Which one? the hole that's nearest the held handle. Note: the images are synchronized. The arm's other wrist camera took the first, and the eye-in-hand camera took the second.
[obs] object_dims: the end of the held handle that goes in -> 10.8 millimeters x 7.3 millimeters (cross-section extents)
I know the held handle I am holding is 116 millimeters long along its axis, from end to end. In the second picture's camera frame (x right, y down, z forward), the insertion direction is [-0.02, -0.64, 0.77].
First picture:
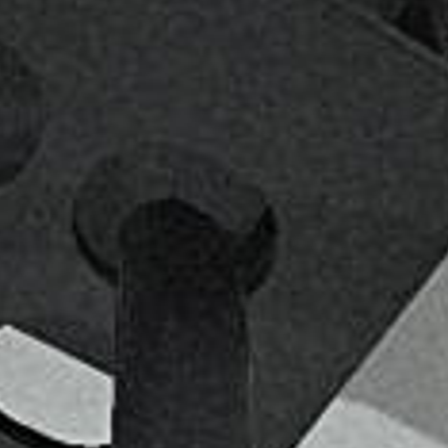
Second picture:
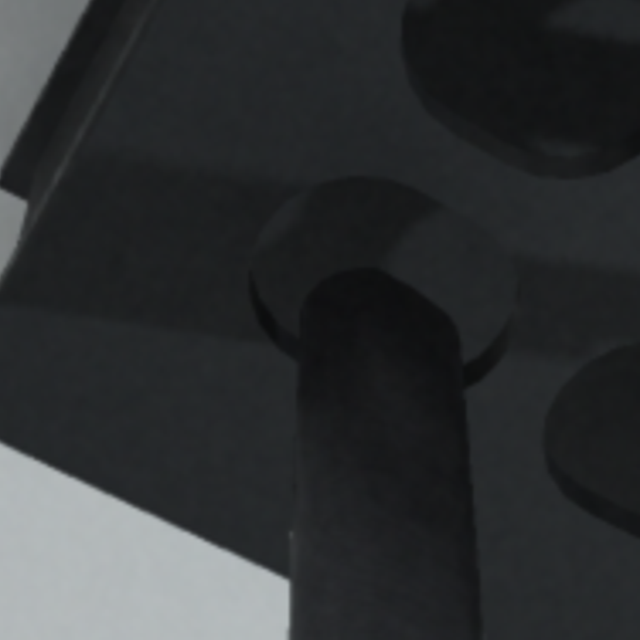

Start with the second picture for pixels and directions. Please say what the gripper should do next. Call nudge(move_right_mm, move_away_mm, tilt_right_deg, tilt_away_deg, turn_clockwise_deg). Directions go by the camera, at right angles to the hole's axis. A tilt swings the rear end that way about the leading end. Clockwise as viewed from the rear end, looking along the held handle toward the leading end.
nudge(0.4, -0.6, 0, 0, 0)
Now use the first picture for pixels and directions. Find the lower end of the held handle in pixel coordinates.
[180, 226]
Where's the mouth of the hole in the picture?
[175, 232]
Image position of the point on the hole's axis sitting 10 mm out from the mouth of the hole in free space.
[176, 290]
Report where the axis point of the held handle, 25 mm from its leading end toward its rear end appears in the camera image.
[182, 388]
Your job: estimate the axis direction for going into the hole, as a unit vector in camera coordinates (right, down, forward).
[-0.02, -0.64, 0.76]
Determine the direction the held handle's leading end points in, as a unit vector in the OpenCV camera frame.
[-0.02, -0.65, 0.76]
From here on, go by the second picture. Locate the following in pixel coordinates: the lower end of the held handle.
[379, 304]
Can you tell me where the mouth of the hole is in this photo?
[385, 294]
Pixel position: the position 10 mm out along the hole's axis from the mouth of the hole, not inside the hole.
[387, 372]
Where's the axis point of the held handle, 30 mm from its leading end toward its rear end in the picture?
[385, 565]
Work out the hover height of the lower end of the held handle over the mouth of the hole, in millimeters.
0.2 mm
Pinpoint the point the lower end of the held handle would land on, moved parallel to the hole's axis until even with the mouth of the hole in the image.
[379, 303]
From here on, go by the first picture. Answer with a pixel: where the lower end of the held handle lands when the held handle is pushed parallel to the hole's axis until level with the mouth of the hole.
[180, 225]
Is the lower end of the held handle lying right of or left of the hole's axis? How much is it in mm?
Right, 0.4 mm
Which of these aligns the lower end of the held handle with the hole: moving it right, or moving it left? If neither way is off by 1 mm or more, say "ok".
ok
